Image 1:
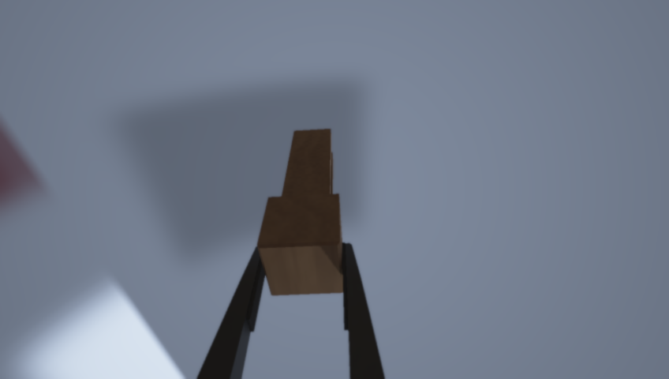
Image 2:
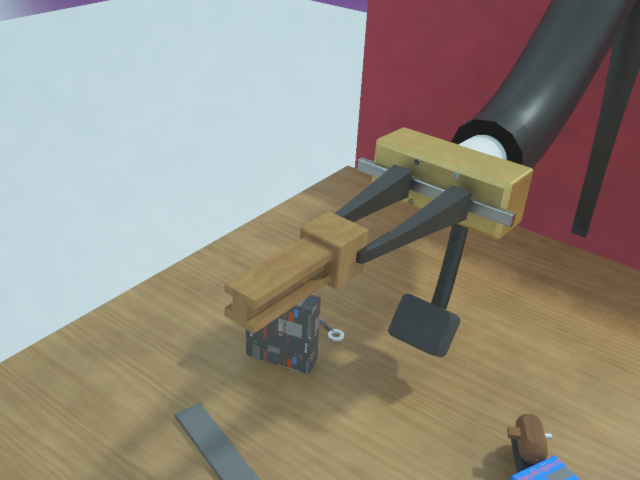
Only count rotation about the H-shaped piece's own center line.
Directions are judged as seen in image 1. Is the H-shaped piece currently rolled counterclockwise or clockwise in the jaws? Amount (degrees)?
2° counterclockwise
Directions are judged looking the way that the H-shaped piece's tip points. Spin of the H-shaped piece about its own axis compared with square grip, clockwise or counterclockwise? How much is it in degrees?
2° counterclockwise
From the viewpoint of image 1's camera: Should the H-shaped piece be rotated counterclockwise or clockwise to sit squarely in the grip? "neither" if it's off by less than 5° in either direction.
neither
